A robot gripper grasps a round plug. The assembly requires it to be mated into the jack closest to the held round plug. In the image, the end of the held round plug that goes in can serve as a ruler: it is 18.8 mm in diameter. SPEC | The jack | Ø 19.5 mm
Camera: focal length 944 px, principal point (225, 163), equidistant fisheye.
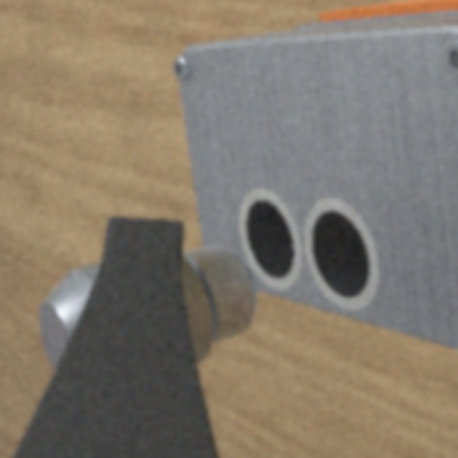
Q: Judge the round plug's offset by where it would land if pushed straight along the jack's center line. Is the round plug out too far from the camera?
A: Yes
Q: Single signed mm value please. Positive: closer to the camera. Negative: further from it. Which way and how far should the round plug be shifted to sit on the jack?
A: 2
